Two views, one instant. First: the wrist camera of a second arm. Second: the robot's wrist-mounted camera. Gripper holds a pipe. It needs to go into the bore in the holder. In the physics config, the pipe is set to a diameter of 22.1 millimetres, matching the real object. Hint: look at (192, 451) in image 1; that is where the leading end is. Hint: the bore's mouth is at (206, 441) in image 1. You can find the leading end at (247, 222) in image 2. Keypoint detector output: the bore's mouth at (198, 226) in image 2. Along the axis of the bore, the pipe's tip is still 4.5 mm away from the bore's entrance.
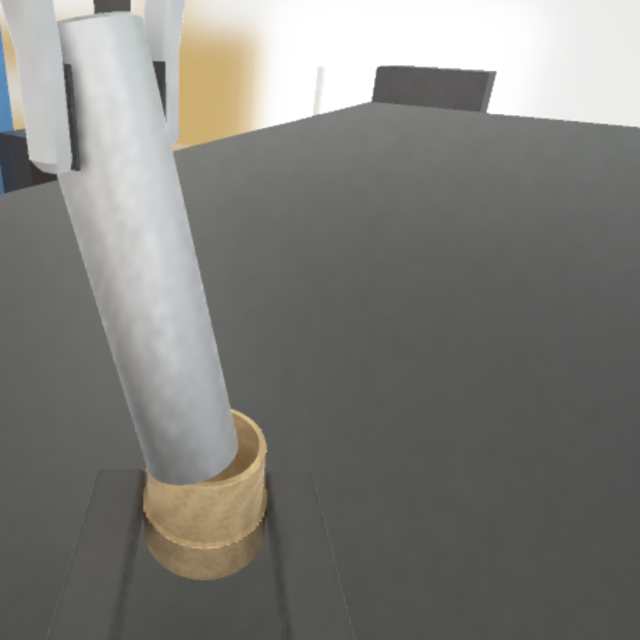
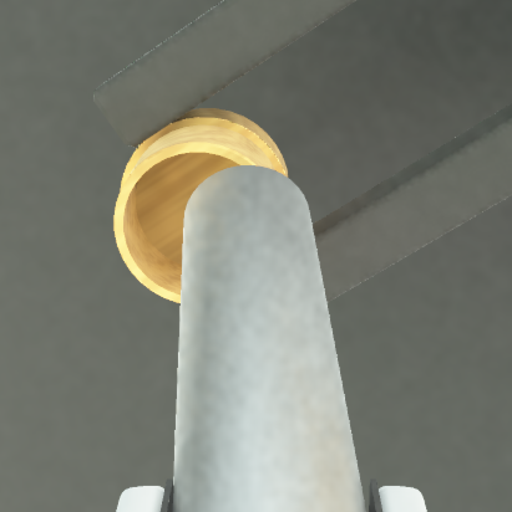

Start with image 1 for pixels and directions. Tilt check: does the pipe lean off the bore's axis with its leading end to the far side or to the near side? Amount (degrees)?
5° to the near side
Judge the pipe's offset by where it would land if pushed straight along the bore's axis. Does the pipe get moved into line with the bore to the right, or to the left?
right
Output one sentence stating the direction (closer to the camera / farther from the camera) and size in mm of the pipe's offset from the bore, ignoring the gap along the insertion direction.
The pipe is 8.3 mm closer to the camera.
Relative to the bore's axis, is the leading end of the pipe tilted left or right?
Right
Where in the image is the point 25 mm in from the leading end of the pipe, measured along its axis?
(167, 359)
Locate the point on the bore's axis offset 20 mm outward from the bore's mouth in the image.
(207, 376)
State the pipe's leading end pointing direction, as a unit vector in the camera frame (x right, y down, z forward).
[0.19, 0.91, 0.36]
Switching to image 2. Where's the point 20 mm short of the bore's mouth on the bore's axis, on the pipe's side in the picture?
(190, 259)
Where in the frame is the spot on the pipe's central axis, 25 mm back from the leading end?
(253, 300)
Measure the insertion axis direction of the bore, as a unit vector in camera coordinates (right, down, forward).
[0.00, -0.29, 0.96]
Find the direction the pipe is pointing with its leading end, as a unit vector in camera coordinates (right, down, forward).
[-0.06, -0.51, 0.86]
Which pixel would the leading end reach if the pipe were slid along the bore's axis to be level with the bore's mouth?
(247, 216)
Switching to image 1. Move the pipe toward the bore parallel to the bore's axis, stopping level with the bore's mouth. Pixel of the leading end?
(192, 465)
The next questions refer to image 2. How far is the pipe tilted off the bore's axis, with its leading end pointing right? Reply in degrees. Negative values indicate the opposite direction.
-6
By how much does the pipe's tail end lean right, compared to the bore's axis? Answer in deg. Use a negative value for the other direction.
6
